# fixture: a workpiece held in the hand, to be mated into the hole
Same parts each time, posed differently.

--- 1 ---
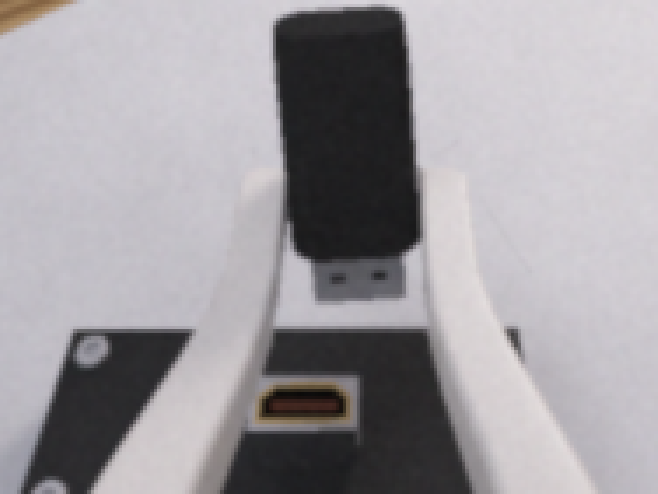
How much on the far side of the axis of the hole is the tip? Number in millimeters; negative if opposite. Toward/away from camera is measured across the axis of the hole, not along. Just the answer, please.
0.4
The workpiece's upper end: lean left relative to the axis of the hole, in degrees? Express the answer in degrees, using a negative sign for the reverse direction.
3.2
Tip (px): (361, 291)

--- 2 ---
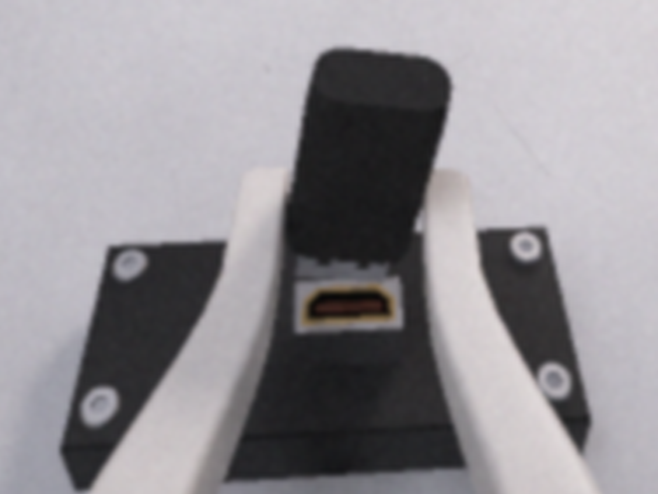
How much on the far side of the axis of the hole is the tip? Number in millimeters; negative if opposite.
-1.0
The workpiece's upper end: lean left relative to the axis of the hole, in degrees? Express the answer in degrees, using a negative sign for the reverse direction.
-8.1
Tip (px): (339, 267)

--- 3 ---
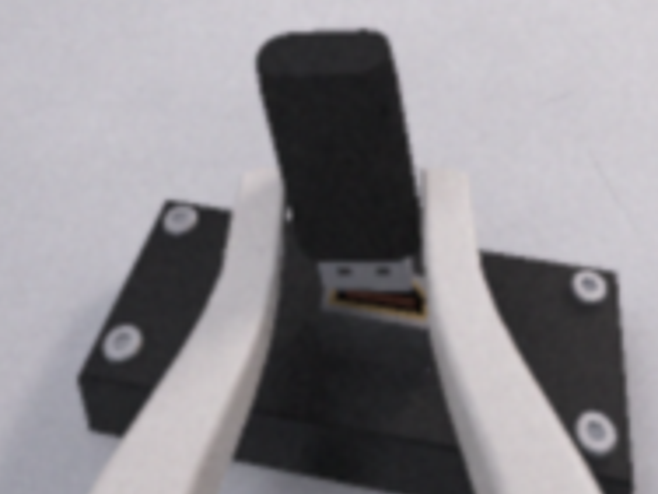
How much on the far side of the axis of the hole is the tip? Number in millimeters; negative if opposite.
-0.1
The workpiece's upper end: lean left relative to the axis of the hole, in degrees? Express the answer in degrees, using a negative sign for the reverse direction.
8.8
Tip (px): (369, 278)

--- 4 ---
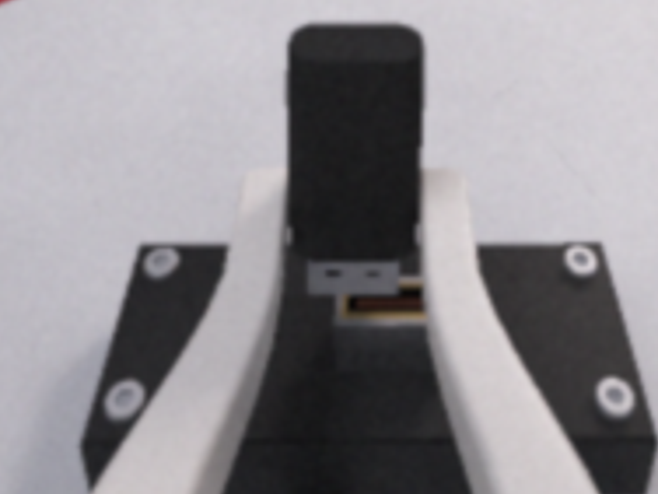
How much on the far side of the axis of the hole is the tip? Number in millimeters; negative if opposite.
0.0
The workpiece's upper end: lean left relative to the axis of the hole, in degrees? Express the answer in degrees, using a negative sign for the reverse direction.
-0.7
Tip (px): (353, 282)

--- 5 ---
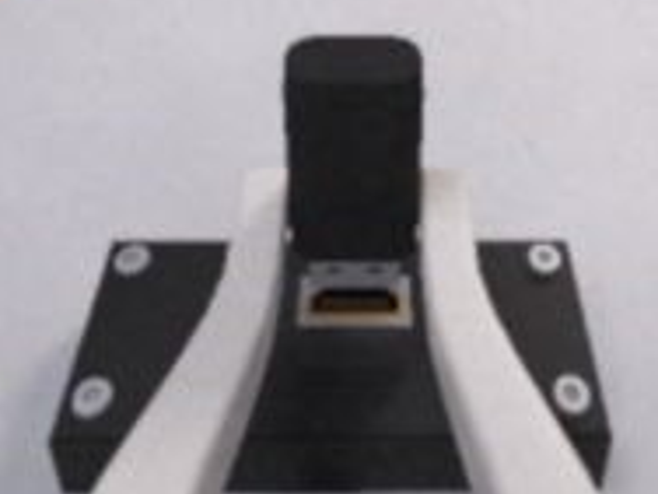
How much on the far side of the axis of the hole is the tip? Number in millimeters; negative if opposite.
0.0
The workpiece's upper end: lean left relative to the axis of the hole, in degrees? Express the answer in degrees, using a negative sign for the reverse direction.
0.0
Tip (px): (354, 275)

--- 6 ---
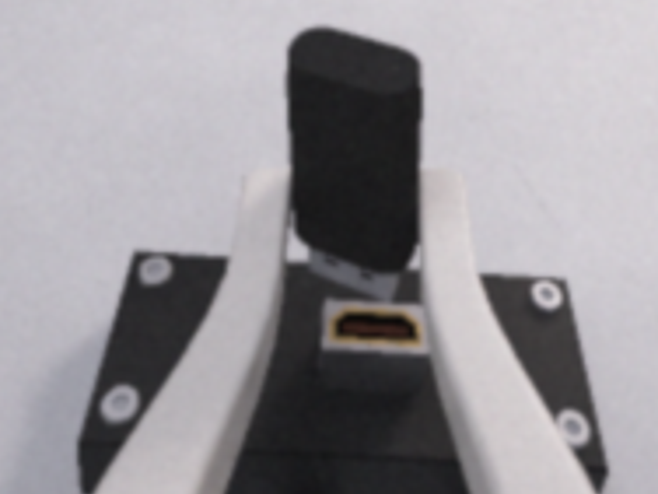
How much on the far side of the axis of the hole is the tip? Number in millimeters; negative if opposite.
-3.6
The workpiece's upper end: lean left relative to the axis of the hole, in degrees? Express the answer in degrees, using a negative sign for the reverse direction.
5.7
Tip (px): (354, 275)
